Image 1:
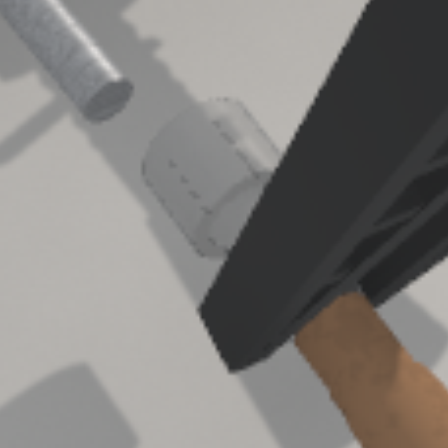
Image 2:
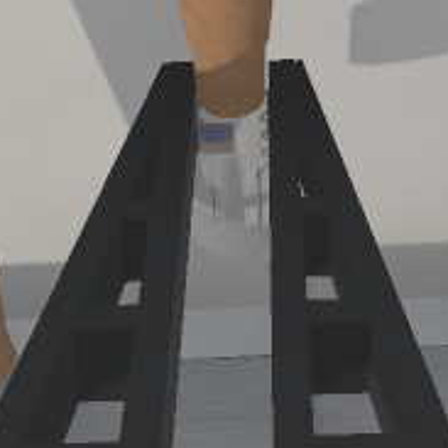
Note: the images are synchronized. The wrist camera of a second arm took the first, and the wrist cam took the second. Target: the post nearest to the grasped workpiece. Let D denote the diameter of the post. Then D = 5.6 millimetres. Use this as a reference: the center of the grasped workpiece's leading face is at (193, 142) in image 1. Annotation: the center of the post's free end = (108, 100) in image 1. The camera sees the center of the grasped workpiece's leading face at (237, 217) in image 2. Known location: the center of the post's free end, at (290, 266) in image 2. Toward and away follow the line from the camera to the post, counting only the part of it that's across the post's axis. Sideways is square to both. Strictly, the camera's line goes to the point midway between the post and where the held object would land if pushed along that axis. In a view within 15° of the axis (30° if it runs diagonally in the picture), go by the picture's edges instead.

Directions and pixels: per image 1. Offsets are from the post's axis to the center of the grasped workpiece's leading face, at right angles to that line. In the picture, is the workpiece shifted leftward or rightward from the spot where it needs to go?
It's shifted rightward.

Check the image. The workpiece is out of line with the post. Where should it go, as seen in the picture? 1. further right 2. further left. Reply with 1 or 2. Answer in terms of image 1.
2

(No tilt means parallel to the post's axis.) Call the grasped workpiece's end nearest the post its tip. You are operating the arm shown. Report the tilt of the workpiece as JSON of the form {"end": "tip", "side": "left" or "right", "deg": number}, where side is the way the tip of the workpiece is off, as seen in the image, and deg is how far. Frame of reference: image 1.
{"end": "tip", "side": "right", "deg": 2}

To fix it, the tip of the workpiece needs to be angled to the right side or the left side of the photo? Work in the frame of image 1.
It needs to be angled to the left side.

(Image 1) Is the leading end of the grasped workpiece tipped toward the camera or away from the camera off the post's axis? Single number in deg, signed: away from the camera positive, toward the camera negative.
1

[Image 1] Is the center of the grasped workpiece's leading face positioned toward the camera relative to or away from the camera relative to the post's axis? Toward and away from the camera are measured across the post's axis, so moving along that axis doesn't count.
away
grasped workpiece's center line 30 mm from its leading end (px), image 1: (362, 364)
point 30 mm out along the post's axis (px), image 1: (287, 317)
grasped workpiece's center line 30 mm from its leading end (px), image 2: (229, 58)
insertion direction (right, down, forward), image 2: [0.03, 0.71, 0.70]
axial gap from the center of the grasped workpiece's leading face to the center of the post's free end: 6.1 mm
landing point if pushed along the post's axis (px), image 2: (241, 244)
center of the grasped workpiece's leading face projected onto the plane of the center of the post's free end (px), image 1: (158, 101)

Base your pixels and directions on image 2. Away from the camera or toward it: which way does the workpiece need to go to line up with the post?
toward

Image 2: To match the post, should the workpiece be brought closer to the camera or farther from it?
Closer
